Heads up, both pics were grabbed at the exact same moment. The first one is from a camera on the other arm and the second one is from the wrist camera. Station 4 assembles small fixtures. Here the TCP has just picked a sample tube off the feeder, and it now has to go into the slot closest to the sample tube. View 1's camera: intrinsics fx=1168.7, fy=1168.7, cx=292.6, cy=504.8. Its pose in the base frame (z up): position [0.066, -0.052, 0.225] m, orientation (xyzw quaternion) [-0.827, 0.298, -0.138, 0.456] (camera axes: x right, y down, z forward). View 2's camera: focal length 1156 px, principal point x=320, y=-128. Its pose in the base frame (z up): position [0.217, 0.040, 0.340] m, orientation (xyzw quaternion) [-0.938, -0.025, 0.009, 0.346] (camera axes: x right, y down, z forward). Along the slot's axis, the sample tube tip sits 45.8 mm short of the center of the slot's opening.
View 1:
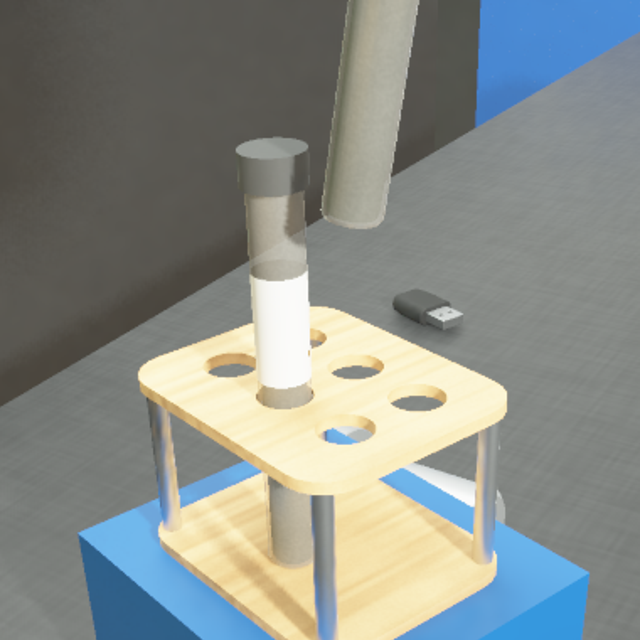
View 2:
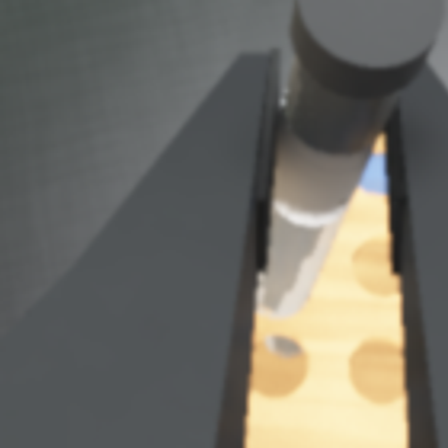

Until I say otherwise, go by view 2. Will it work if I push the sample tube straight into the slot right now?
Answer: No. Swing the sample tube's top 6 degrees left and 6 degrees away from the camera, pivoting on its leading end. Move the sample tube 1 mm left and 2 mm away from the camera. Then push it straight in.
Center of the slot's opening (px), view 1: x=345, y=429
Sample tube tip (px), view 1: x=351, y=218
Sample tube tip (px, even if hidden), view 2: x=277, y=282
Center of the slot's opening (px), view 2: x=276, y=363
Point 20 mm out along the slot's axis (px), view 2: x=273, y=328
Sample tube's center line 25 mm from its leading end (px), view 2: x=292, y=236
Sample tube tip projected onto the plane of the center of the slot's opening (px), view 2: x=283, y=370
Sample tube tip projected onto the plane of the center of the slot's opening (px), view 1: x=355, y=428
